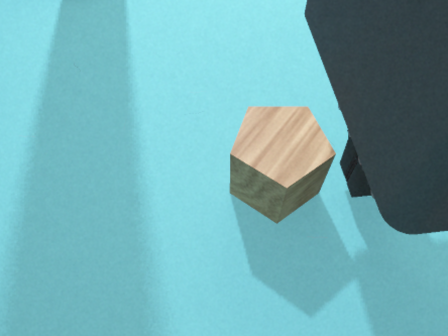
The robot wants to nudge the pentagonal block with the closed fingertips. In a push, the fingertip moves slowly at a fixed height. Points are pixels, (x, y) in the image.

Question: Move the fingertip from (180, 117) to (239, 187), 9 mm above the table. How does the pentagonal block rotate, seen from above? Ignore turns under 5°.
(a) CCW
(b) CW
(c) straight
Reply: a
